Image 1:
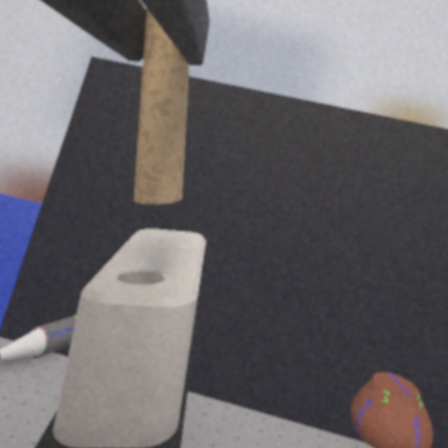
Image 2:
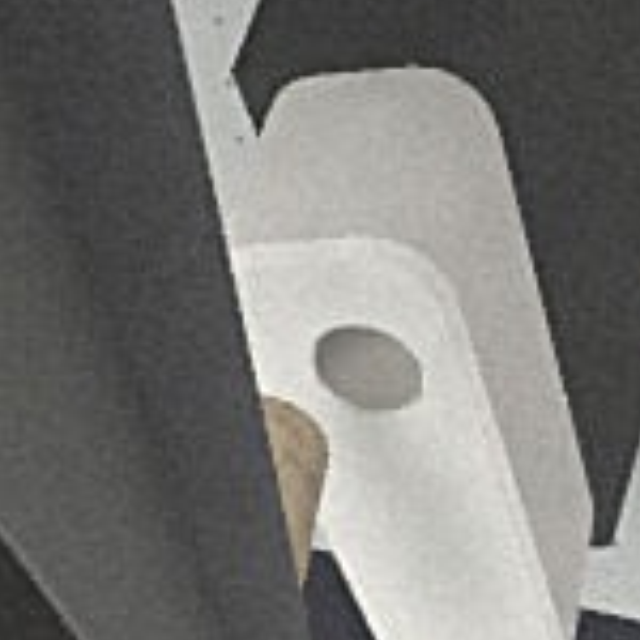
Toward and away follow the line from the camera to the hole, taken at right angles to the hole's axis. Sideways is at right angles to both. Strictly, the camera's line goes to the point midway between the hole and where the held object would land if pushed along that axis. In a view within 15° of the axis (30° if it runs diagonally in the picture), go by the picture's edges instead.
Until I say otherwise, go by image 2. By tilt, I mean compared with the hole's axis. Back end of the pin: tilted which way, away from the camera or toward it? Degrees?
Toward the camera, 7°

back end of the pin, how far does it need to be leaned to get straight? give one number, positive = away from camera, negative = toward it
+7°

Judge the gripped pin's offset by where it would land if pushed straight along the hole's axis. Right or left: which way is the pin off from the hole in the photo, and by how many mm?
Left, 7 mm

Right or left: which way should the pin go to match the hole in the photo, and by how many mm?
Right, 7 mm

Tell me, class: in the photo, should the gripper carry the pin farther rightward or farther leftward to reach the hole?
It should carry it farther rightward.

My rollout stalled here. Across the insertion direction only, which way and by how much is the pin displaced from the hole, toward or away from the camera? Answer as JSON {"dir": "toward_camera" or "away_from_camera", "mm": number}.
{"dir": "toward_camera", "mm": 8}
